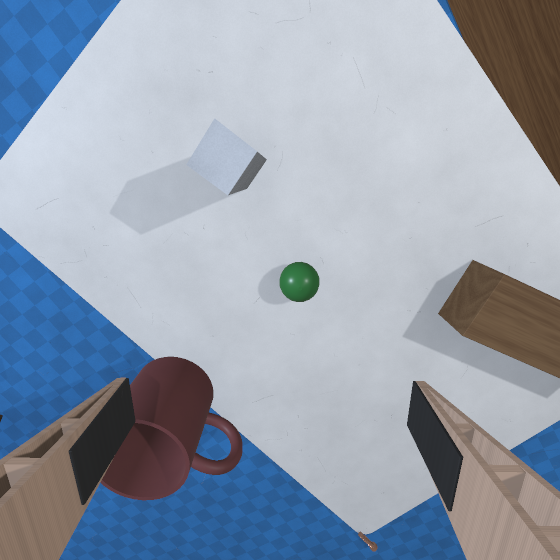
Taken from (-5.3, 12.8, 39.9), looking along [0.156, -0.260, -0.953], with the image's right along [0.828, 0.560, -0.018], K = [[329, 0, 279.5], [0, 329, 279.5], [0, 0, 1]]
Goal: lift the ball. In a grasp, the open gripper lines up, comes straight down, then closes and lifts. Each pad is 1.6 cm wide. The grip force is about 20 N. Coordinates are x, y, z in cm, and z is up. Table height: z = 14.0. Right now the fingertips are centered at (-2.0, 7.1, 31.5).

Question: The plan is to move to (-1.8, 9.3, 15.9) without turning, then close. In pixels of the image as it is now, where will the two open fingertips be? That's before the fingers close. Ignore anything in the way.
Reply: (241, 244) and (355, 244)

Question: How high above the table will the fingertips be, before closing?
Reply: 1.9 cm

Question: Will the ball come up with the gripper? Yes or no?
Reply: No
